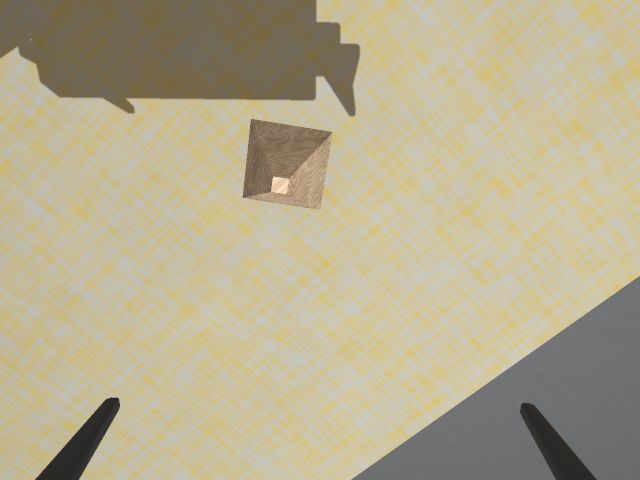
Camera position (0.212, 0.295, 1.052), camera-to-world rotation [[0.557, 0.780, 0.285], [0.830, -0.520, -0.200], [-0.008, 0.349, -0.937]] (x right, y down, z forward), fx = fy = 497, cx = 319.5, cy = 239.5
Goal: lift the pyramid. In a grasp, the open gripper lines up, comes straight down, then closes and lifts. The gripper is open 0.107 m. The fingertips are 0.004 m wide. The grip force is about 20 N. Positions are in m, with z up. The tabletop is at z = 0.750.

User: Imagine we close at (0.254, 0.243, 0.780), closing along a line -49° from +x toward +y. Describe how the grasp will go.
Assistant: It's held firmly, and lifts cleanly.
